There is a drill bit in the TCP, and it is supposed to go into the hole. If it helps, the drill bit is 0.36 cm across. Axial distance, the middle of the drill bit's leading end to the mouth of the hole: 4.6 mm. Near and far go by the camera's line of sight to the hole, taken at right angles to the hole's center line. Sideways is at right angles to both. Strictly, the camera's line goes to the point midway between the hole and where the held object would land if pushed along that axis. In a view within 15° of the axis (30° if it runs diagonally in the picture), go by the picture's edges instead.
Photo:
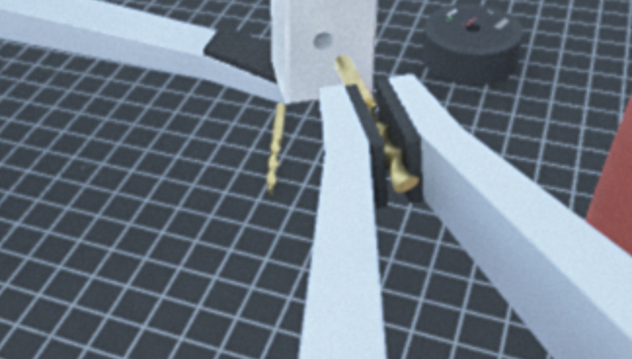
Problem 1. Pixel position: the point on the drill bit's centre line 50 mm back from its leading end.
(406, 184)
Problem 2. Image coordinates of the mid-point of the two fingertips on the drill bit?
(368, 111)
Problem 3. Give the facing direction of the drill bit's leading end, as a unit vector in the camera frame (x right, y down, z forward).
[-0.05, -0.37, 0.93]
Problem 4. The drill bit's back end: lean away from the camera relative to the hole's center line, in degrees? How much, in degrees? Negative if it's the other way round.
-12
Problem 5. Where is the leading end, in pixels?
(342, 62)
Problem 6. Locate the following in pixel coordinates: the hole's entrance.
(323, 41)
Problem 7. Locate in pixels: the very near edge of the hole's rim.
(319, 33)
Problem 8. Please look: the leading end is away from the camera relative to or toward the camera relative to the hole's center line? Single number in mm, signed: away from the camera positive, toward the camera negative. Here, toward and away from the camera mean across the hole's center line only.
3.4
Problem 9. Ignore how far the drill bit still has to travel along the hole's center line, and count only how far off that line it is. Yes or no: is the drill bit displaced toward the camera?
No
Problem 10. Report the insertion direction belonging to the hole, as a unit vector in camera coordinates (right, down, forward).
[-0.13, -0.54, 0.83]
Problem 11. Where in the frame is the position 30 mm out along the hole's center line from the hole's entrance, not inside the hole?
(363, 130)
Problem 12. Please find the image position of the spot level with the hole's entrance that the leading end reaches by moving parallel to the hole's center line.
(337, 50)
